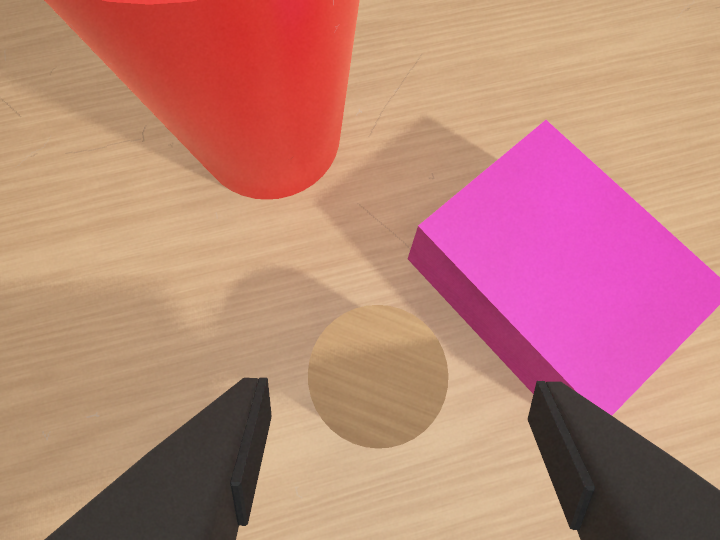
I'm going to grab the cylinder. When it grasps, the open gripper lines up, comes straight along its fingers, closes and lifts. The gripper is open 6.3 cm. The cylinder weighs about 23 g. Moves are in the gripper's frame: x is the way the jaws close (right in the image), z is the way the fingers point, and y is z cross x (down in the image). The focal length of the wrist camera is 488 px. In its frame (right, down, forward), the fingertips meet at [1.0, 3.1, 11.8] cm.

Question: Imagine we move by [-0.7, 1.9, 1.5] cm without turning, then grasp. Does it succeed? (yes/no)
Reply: yes

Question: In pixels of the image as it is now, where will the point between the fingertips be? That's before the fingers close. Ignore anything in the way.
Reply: [369, 411]

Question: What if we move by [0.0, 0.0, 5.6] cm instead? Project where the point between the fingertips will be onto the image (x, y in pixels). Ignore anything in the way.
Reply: [389, 281]
